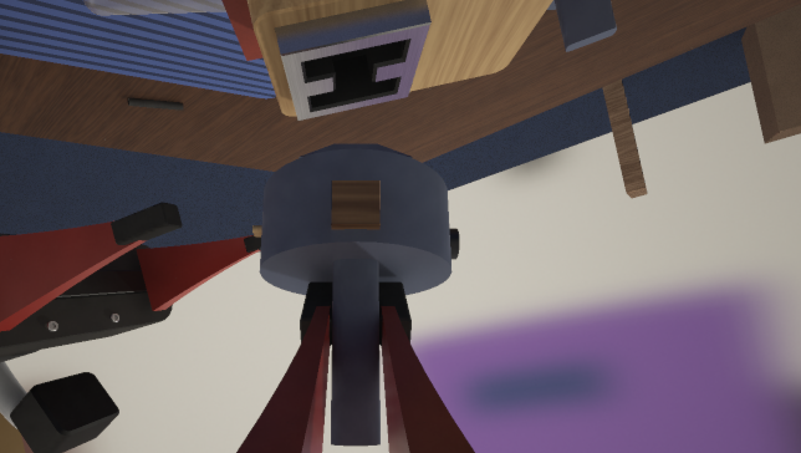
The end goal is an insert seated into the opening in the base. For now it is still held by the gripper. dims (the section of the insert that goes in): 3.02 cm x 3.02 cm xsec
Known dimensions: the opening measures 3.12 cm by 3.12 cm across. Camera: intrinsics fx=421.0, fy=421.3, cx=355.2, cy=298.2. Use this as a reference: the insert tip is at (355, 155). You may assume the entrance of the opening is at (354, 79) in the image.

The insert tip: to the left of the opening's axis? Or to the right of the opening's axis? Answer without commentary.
left
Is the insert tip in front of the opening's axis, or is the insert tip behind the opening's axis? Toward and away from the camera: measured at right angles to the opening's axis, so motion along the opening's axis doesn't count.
in front
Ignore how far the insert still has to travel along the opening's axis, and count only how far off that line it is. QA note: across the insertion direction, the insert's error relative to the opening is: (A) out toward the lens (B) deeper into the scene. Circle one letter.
A
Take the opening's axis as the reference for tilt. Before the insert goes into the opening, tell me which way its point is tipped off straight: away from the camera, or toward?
Away
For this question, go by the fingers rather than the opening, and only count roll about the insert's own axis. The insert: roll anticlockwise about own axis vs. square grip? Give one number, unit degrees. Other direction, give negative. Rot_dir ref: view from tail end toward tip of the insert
0
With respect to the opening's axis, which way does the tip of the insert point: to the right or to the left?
right
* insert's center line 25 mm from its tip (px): (355, 232)
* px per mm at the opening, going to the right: 3.0
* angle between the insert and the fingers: 51 deg
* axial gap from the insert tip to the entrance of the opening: 28.2 mm
